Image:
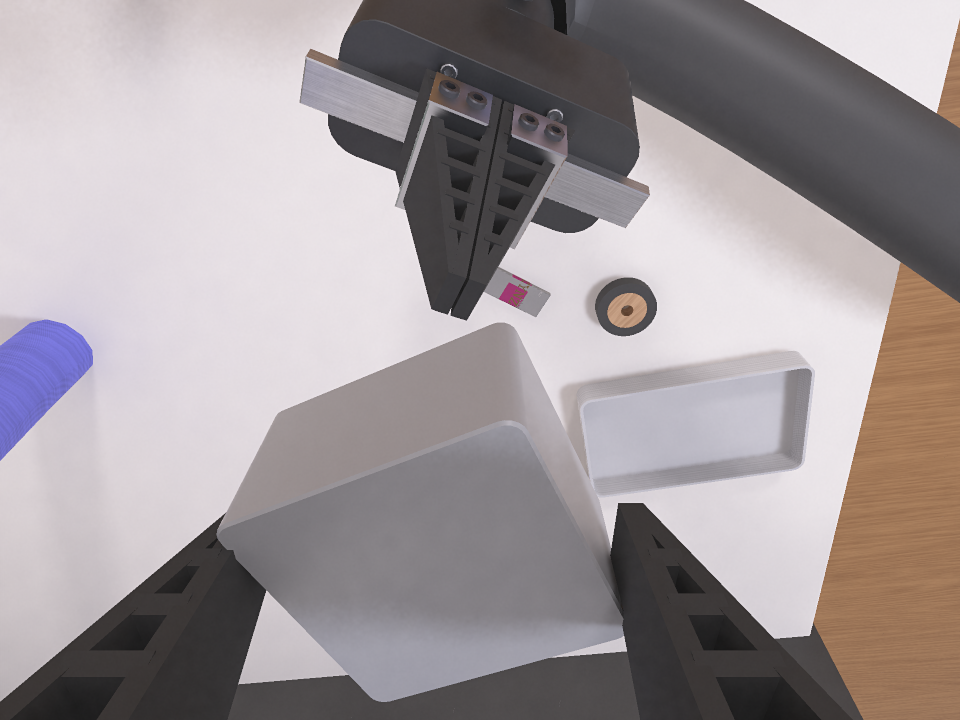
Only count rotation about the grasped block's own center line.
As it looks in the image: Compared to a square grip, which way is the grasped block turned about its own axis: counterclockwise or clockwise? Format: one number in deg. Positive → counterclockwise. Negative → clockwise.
+25
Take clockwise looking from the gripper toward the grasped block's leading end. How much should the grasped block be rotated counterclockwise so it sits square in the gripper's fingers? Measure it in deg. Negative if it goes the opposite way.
-25
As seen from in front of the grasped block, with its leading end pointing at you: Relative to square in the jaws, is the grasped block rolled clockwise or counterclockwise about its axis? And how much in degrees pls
25° clockwise
